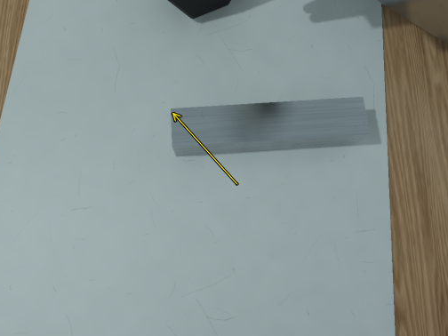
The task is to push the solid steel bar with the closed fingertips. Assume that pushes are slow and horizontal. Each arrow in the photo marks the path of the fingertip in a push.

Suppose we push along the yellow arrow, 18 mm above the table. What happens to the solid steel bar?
It slides, and turns clockwise by about 20° (seen from above).
